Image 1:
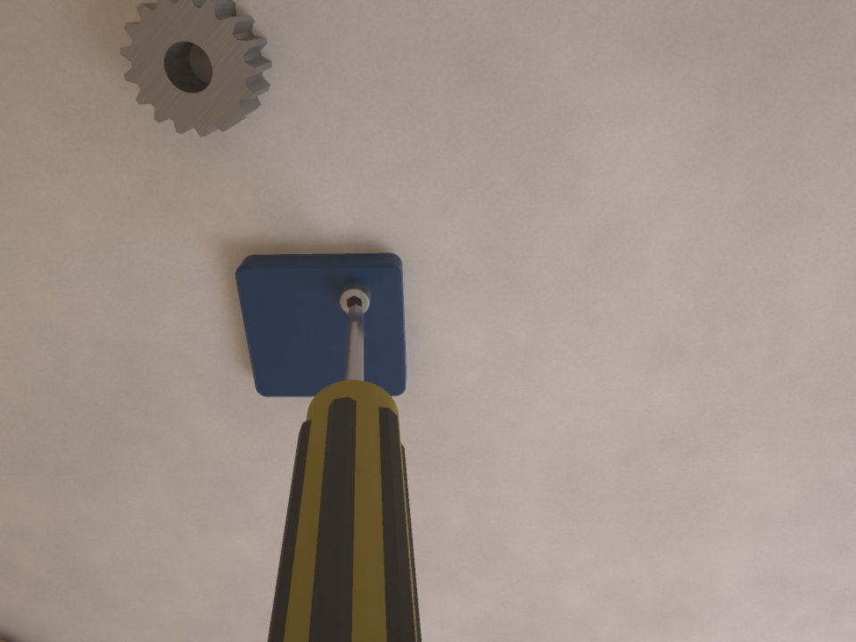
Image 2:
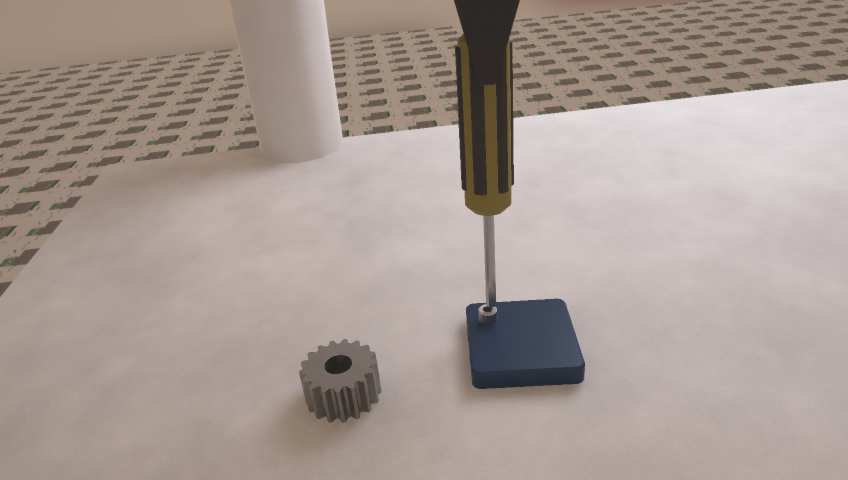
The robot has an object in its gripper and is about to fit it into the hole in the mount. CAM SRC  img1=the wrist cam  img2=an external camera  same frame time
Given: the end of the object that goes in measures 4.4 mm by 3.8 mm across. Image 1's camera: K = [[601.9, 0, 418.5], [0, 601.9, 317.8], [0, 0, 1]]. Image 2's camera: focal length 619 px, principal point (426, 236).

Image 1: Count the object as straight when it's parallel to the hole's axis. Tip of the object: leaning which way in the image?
Left

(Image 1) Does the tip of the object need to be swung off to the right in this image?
Yes.

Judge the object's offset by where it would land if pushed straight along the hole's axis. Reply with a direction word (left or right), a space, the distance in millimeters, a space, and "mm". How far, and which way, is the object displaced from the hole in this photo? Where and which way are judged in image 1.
right 0.9 mm

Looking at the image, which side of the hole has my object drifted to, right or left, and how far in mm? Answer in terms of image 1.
Right, 0.9 mm

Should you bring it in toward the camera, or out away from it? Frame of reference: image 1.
In toward the camera
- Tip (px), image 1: (355, 310)
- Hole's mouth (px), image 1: (354, 303)
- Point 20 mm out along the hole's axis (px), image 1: (344, 340)
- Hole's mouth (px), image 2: (487, 309)
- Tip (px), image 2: (491, 305)
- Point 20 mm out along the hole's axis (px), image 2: (486, 270)
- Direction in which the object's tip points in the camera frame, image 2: [0.07, 0.91, 0.41]
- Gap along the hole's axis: 1.5 mm
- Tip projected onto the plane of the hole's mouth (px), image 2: (491, 308)
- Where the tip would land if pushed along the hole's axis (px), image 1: (356, 308)

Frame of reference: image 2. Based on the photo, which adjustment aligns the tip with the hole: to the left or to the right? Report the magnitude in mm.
Left, 1.5 mm

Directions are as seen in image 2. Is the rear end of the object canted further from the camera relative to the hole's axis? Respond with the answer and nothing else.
Yes
